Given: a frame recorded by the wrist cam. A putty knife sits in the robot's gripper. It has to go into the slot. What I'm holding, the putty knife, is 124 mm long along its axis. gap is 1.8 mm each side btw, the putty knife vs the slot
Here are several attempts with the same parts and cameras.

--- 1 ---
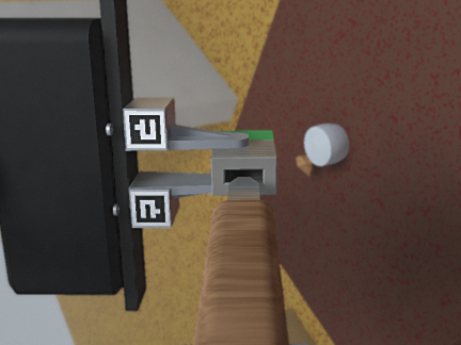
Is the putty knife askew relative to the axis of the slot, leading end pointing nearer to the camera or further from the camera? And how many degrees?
0.0°
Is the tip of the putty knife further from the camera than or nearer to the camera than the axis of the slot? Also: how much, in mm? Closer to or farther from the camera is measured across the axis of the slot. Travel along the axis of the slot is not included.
0 mm
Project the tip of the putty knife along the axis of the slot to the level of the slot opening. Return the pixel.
(244, 176)
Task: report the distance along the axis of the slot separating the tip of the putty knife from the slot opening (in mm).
1

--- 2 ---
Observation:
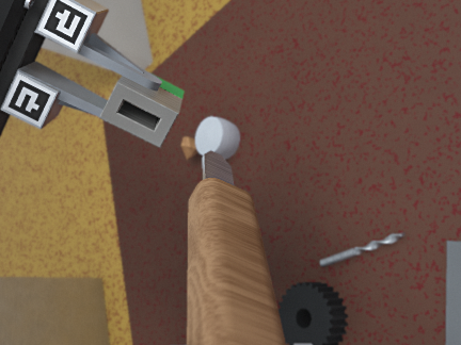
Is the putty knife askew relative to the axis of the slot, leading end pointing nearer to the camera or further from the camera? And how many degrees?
3.4° nearer
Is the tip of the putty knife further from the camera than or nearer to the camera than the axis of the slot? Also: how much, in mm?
7 mm further
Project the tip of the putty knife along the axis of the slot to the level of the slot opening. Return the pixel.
(215, 149)
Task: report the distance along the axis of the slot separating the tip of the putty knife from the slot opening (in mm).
5

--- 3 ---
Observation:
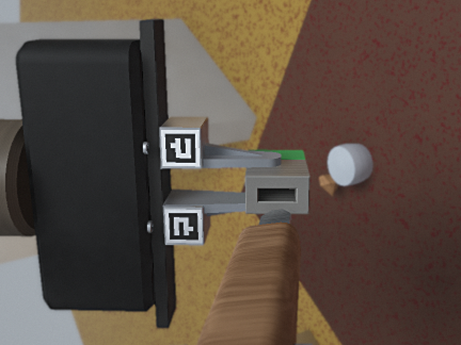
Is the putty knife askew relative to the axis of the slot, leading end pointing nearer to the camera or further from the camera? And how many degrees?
5.7° further
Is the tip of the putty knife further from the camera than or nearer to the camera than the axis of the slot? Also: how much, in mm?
6 mm further
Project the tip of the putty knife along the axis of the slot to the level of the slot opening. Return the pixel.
(277, 208)
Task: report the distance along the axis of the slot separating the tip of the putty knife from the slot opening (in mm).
2

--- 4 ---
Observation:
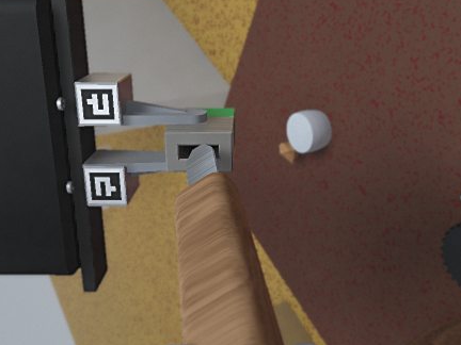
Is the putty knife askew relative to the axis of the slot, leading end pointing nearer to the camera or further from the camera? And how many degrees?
4.0° nearer
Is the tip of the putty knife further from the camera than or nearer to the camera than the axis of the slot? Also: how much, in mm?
2 mm nearer
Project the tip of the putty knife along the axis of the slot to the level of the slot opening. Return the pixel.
(198, 146)
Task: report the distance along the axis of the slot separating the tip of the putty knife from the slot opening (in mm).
1

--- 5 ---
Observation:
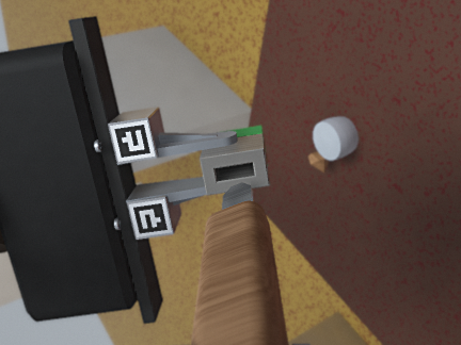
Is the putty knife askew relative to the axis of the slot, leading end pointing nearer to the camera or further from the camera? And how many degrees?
0.3° further
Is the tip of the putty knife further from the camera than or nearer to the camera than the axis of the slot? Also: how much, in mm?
4 mm further
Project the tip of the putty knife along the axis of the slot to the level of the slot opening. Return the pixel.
(237, 183)
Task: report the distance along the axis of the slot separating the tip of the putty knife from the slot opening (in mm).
2

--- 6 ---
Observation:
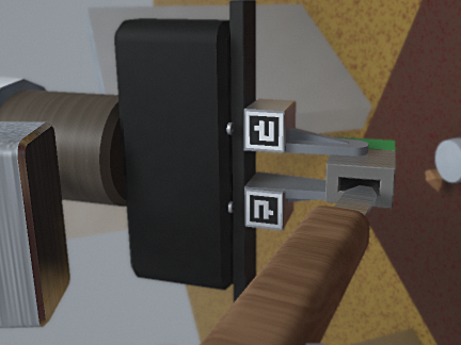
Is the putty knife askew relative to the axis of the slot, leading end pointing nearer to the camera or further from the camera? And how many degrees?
0.9° nearer
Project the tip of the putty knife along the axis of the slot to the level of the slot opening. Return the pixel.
(365, 186)
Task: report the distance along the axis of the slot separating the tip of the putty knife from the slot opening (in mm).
1

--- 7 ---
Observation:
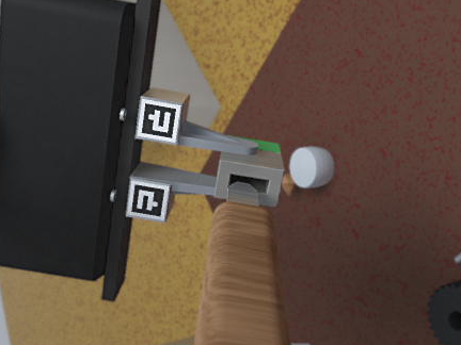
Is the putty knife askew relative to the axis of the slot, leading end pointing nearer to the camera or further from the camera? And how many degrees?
0.0°
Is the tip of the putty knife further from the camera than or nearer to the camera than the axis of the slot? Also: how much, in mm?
0 mm
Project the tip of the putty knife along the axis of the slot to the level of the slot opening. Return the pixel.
(242, 183)
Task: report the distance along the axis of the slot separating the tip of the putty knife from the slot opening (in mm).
0

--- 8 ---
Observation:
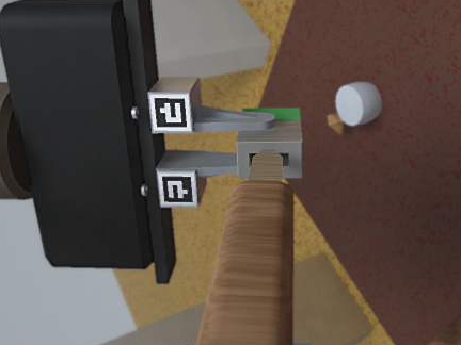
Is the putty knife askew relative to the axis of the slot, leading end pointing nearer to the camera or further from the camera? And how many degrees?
0.1° nearer
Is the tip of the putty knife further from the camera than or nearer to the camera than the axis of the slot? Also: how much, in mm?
5 mm nearer
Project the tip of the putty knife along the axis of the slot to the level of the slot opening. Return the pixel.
(268, 148)
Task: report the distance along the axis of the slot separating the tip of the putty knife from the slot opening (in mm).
2
